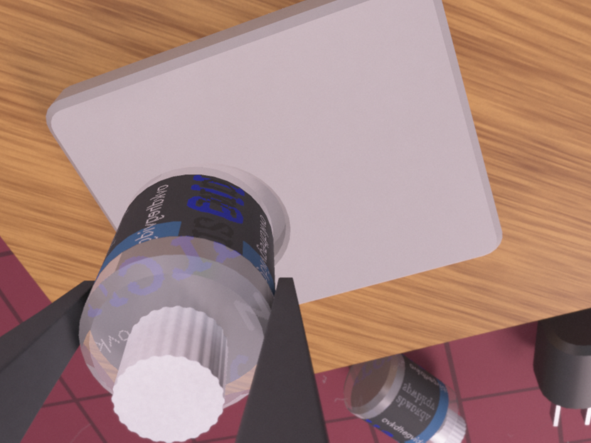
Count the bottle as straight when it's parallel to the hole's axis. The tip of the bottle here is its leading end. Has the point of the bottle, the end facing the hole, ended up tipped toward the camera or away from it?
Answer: Away from it
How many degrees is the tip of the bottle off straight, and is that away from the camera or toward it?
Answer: 10°, away from the camera
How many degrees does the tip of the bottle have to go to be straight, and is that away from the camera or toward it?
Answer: 10°, toward the camera
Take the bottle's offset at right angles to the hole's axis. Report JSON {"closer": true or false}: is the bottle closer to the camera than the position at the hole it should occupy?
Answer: {"closer": true}
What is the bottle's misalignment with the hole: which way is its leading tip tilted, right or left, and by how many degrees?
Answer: Left, 2 degrees
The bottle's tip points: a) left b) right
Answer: a
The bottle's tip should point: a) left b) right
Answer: b
